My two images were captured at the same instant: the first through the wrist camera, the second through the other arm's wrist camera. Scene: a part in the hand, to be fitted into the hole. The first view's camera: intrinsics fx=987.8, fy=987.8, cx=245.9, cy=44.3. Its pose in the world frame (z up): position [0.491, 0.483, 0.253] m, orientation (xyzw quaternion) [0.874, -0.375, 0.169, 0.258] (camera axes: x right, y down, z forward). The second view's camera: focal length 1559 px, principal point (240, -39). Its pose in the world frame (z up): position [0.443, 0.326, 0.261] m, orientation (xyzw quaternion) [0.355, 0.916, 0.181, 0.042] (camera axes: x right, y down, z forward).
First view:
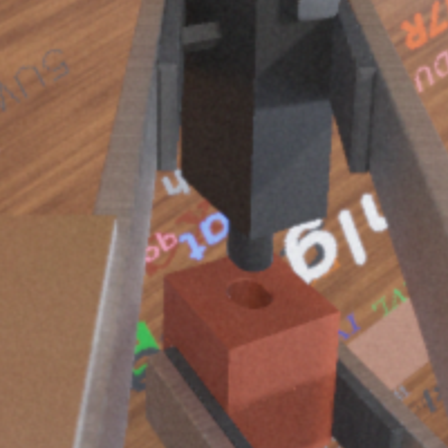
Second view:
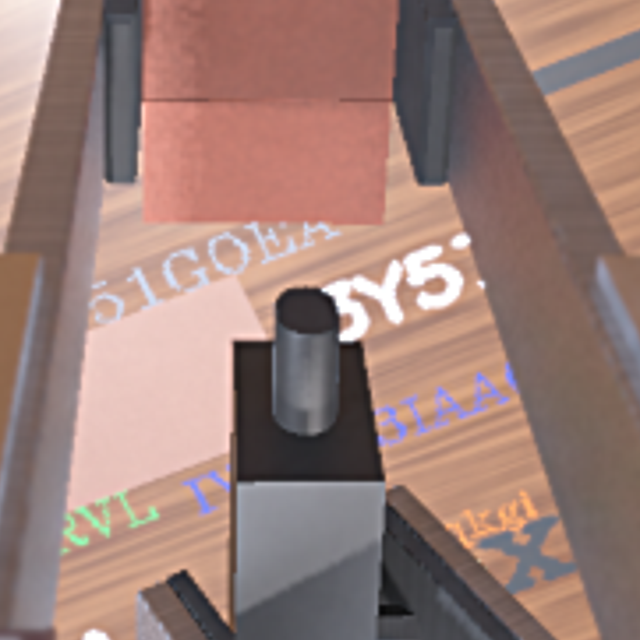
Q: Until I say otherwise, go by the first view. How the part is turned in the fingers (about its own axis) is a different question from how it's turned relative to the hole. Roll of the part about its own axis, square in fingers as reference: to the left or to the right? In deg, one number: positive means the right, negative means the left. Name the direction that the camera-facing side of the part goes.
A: +29
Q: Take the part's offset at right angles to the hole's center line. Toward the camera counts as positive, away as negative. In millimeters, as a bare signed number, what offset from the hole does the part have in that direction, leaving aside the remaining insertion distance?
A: 7.4
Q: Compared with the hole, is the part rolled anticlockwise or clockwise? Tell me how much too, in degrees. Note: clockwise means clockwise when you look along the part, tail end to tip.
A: 0 degrees
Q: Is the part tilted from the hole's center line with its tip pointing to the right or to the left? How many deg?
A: 0 degrees
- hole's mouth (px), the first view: (249, 292)
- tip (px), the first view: (249, 258)
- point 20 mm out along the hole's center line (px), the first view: (253, 171)
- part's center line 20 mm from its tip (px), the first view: (253, 125)
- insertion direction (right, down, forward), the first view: [-0.03, 0.94, 0.34]
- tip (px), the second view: (307, 309)
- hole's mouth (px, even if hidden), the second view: (258, 158)
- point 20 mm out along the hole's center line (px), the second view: (252, 359)
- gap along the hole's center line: 10.5 mm
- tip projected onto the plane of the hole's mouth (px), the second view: (312, 197)
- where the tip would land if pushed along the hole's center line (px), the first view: (247, 323)
